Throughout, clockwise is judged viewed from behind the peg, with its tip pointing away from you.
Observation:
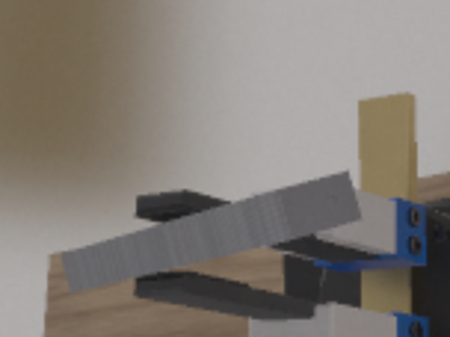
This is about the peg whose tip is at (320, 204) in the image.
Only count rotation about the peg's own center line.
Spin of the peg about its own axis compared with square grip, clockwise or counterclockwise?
clockwise
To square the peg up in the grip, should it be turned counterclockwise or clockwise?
counterclockwise
